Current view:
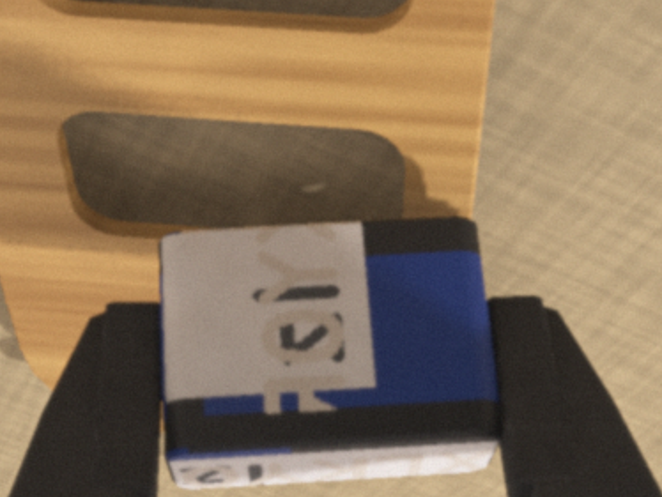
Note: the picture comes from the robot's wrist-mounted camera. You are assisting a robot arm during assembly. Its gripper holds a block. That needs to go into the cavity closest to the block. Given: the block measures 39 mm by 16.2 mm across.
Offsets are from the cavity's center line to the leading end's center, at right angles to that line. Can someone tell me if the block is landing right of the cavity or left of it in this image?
It's landing right of it.
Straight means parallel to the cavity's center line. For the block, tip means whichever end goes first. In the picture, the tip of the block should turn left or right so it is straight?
right
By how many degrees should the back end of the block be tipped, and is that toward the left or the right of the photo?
13°, toward the left.
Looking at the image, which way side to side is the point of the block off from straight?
Left
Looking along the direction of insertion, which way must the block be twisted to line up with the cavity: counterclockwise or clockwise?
counterclockwise
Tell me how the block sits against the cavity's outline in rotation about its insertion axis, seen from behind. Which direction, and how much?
Clockwise, 2 degrees
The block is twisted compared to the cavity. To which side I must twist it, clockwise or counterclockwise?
Counterclockwise
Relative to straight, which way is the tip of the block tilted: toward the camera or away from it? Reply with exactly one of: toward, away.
toward
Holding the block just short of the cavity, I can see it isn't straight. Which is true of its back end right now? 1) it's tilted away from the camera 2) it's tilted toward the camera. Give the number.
1
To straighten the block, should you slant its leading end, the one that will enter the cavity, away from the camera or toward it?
away
